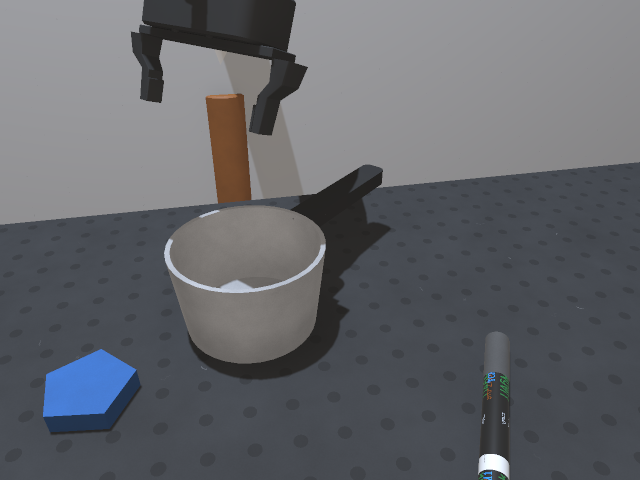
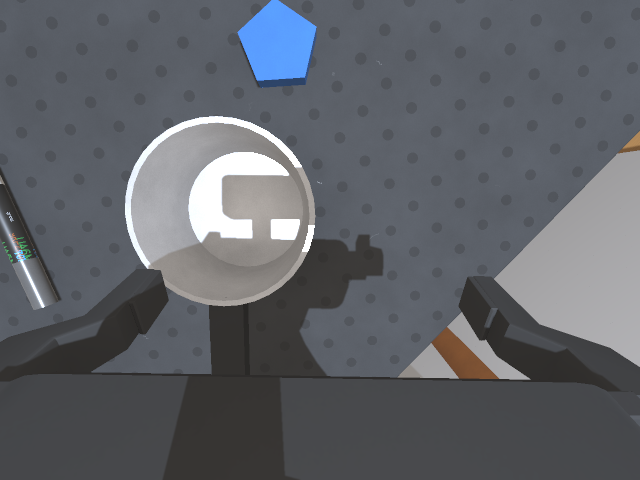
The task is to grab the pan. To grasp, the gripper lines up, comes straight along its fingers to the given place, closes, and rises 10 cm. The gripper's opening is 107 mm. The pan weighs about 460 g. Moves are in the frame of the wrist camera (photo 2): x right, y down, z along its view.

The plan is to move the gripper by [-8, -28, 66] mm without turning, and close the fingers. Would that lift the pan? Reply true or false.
false
